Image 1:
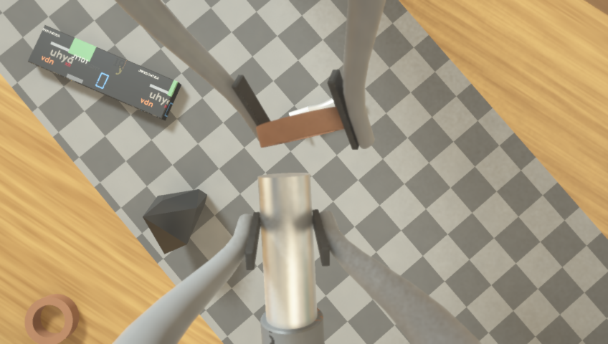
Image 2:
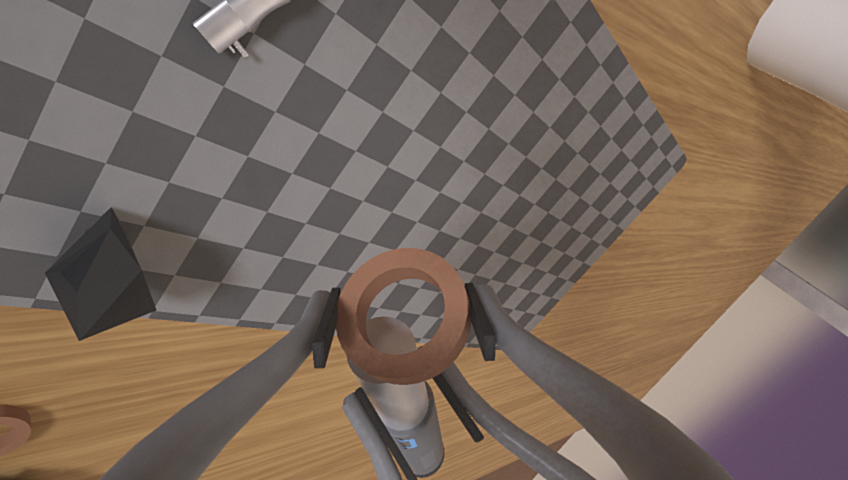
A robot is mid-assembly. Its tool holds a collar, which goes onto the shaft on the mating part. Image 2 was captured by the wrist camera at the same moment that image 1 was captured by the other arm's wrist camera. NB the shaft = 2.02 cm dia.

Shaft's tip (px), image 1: (284, 175)
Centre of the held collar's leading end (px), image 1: (305, 137)
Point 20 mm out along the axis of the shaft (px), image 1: (281, 122)
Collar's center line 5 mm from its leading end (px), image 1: (302, 124)
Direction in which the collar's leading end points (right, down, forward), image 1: [0.23, 0.97, 0.08]
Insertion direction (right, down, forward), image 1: [0.05, 1.00, 0.07]
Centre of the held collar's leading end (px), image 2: (407, 318)
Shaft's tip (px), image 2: (381, 348)
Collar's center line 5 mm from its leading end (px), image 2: (402, 312)
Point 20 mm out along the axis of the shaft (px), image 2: (369, 319)
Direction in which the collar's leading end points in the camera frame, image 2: [0.22, 0.46, 0.86]
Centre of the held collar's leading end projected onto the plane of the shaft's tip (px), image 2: (412, 339)
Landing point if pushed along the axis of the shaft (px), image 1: (307, 174)
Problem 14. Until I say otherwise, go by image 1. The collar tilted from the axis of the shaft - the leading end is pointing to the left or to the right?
Right
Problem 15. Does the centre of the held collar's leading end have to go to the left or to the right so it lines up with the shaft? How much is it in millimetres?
Left, 9 mm
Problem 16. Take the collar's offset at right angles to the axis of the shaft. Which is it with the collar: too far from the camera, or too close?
Too close to the camera, 3 mm.
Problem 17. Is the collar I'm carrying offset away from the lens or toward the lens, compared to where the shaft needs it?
It's offset toward the lens.
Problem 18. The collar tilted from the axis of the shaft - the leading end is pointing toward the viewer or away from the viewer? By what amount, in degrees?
0 degrees
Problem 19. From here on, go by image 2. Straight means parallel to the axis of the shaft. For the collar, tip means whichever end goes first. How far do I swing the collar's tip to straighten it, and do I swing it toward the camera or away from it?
2°, toward the camera
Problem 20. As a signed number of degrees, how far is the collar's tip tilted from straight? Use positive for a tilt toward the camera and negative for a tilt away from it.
-2°
